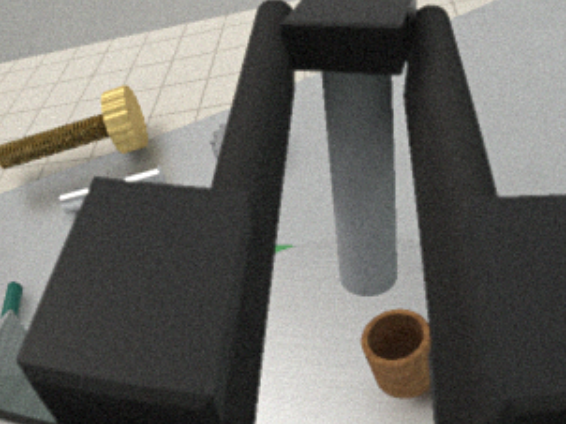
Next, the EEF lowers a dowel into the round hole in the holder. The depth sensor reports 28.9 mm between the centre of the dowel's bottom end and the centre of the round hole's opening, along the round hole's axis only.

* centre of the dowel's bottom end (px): [368, 276]
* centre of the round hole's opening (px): [395, 336]
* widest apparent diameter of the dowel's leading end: 57 px
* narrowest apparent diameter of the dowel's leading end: 39 px
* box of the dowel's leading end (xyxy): [340, 257, 397, 296]
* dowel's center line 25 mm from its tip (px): [363, 186]
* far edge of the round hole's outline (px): [388, 315]
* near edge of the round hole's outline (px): [402, 358]
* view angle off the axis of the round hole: 33°
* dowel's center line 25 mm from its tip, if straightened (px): [343, 199]
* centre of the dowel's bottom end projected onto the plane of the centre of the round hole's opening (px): [391, 341]
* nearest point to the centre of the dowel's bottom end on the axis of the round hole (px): [373, 270]
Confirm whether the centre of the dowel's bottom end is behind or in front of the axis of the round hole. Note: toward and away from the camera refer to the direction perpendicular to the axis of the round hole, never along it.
in front
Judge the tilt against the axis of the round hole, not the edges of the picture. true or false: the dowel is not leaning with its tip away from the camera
true
